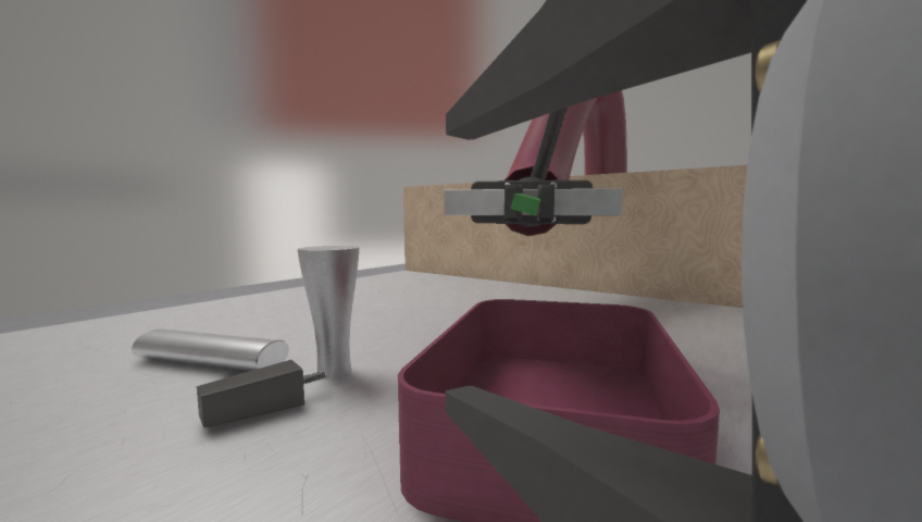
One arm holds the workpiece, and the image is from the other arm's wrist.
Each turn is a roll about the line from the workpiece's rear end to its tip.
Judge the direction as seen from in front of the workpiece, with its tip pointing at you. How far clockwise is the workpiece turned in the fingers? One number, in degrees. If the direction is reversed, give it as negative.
16
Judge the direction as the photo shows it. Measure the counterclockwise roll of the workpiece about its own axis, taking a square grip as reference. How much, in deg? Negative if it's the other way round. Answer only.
-16
